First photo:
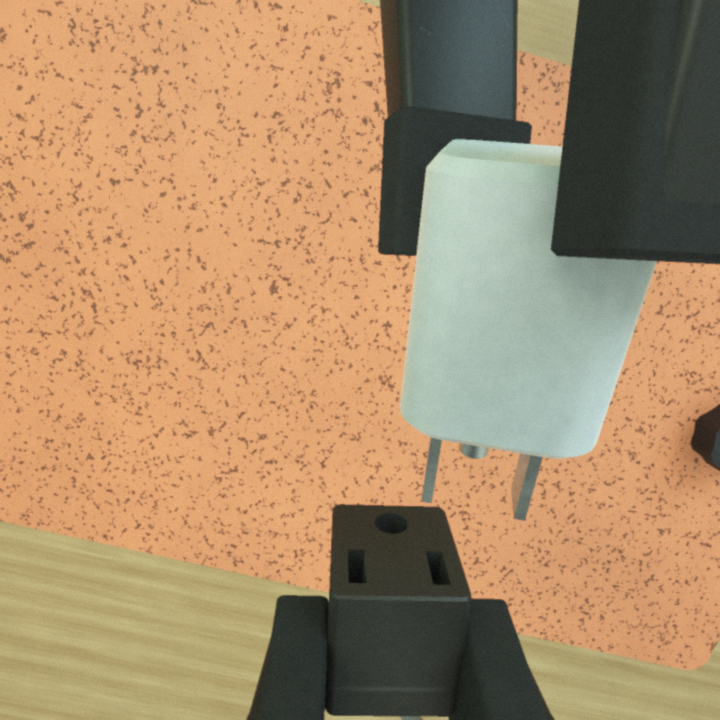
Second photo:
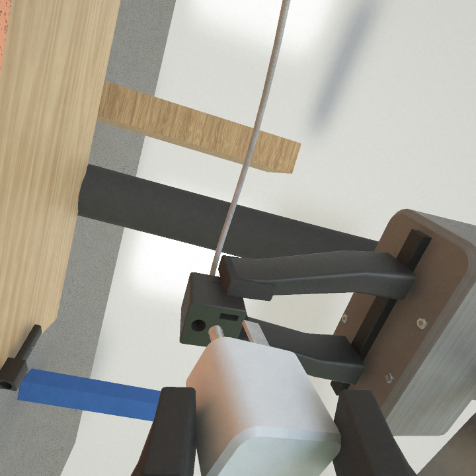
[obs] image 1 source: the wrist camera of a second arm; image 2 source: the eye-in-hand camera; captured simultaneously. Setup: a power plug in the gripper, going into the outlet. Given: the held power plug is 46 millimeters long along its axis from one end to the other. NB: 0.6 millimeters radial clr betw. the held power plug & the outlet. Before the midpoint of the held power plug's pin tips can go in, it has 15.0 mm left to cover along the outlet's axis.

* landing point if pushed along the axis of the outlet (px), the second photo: [225, 307]

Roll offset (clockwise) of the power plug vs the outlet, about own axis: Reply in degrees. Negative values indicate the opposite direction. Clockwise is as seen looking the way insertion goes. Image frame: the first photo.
13

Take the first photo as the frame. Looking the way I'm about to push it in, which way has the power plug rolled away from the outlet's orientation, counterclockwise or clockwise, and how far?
Clockwise, 13°.

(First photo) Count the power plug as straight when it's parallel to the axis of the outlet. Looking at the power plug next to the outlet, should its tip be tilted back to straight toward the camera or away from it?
Its tip should be tilted back toward the camera.

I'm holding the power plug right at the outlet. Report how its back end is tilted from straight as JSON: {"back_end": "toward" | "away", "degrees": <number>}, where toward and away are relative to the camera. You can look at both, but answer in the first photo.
{"back_end": "toward", "degrees": 9}
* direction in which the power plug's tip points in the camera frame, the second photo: [-0.28, -0.44, 0.85]
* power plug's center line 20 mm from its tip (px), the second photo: [246, 378]
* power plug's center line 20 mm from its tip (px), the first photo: [496, 358]
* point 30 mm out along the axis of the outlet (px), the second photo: [217, 389]
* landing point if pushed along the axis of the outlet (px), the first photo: [461, 556]

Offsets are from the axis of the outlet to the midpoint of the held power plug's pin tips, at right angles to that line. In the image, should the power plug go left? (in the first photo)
Yes

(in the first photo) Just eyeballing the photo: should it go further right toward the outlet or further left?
It should go further left.
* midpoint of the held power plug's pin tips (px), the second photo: [229, 333]
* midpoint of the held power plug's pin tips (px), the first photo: [472, 474]
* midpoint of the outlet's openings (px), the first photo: [394, 544]
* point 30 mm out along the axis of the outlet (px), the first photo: [408, 374]
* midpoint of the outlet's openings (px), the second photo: [212, 327]

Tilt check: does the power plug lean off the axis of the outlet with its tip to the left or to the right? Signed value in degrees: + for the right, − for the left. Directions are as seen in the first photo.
-2

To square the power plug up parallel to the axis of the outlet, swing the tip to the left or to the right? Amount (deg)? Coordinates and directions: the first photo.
2° right

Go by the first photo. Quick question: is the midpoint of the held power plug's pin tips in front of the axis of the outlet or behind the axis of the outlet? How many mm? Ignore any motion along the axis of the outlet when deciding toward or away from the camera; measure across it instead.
0.0 mm
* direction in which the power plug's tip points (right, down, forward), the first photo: [-0.06, 0.89, 0.46]

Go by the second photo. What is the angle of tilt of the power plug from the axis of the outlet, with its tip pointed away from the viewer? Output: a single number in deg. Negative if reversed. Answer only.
-3

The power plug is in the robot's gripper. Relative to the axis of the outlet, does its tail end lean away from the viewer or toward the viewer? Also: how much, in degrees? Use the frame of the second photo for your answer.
3° away

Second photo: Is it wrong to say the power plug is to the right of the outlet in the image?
No
